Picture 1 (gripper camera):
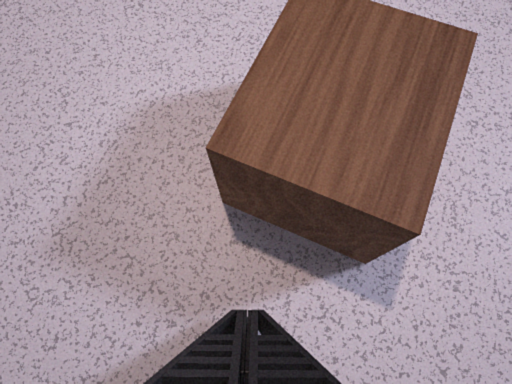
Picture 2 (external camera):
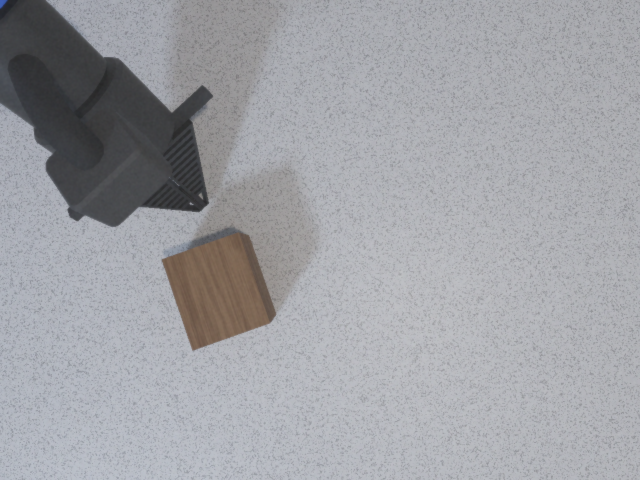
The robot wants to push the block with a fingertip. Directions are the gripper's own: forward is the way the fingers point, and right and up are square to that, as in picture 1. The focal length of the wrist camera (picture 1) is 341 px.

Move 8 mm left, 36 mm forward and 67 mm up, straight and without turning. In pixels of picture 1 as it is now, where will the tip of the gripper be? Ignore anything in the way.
[226, 68]

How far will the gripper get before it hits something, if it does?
About 30 mm

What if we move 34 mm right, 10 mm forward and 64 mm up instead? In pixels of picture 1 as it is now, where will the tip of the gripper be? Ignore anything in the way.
[385, 76]

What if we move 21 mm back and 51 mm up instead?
[241, 154]
